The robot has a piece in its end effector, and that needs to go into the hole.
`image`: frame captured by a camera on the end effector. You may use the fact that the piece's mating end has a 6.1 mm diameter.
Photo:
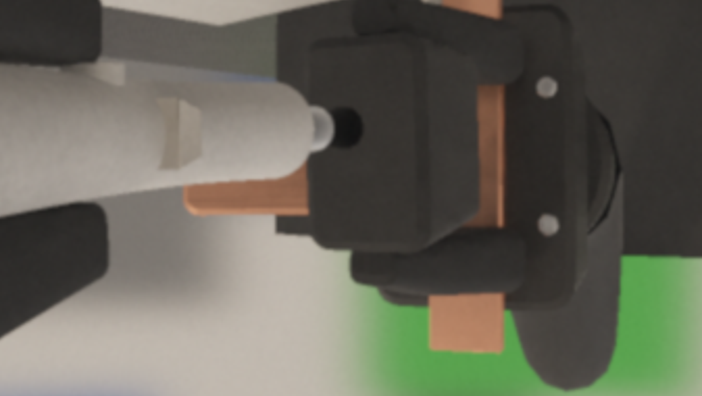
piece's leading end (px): [313, 128]
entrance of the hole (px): [343, 127]
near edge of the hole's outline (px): [363, 126]
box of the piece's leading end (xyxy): [293, 106, 334, 150]
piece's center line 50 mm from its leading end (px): [58, 137]
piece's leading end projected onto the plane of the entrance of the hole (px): [343, 127]
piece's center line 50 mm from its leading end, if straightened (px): [58, 137]
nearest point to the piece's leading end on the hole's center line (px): [313, 128]
